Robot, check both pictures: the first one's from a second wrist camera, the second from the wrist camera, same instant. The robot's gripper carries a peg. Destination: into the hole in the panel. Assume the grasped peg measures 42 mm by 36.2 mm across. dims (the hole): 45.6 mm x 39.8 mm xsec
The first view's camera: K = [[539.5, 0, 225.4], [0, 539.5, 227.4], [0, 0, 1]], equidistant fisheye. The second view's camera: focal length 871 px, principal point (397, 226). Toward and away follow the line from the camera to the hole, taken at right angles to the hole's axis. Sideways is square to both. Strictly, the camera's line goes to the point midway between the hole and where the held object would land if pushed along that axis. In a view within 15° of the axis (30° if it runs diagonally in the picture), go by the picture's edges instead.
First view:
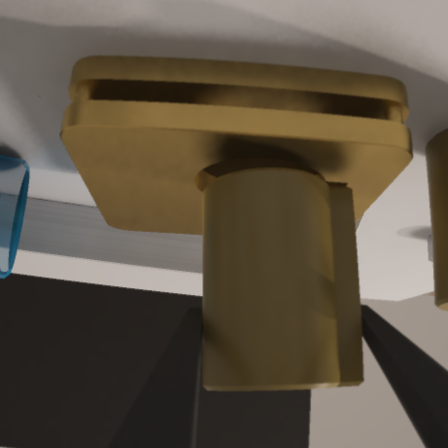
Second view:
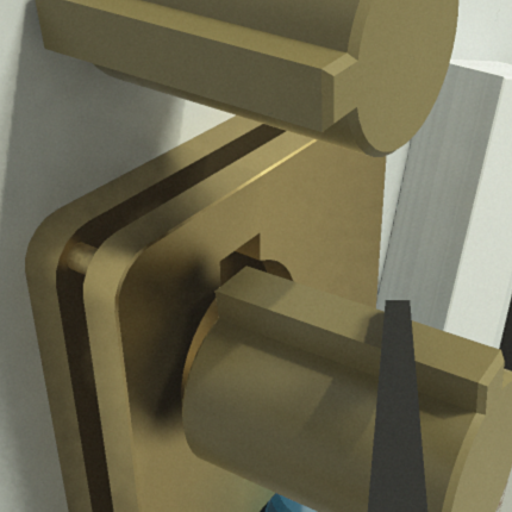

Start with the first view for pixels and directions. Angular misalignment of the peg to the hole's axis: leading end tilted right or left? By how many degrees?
3.2° left
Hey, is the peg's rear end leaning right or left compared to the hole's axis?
right
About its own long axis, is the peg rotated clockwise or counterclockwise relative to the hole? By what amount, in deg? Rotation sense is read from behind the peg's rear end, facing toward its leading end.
2.3° counterclockwise
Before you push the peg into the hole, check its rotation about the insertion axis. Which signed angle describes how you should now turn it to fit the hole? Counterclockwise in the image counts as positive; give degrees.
-2.3°
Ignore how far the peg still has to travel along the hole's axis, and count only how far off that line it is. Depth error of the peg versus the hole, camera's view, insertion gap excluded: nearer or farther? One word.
nearer
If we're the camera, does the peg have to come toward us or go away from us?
away from us
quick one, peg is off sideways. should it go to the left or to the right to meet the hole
to the left
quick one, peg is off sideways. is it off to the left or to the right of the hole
to the right
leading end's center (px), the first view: (266, 190)
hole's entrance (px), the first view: (260, 184)
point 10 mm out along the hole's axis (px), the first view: (259, 216)
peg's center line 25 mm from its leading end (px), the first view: (269, 277)
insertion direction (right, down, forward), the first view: [0.05, -0.96, 0.28]
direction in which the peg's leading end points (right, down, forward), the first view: [-0.01, -0.96, 0.28]
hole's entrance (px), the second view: (243, 348)
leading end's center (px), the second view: (238, 373)
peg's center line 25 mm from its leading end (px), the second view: (342, 414)
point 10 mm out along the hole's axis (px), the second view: (282, 364)
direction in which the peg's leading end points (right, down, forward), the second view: [-0.88, -0.25, 0.41]
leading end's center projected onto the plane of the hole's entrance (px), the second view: (219, 364)
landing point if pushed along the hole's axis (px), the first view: (266, 175)
